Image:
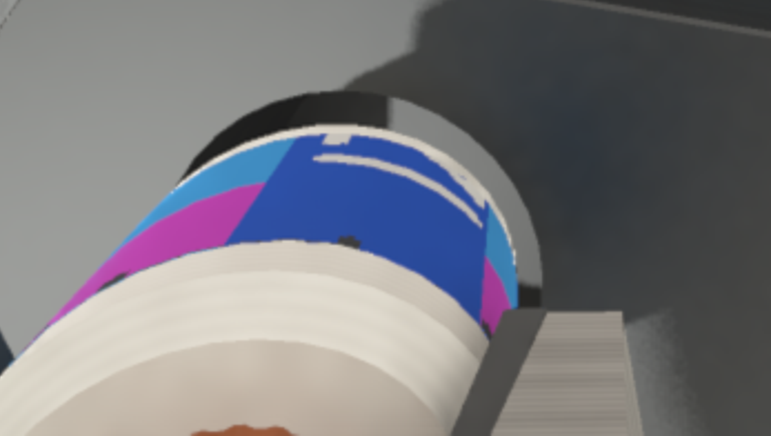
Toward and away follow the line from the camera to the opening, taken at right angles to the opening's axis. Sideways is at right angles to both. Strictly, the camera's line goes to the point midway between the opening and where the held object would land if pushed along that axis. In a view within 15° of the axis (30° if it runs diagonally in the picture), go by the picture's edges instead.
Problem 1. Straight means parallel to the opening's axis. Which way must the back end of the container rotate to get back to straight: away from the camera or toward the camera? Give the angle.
Away from the camera, 16.3°

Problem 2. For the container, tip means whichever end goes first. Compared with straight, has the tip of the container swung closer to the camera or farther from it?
farther

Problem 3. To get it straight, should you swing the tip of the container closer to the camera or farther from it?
closer

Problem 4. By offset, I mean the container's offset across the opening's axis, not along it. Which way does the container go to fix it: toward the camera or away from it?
Away from the camera, 0.9 mm.

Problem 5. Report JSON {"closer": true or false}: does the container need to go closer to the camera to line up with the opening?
{"closer": false}

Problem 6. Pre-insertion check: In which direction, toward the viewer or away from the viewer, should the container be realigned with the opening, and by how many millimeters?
Away from the viewer, 0.9 mm
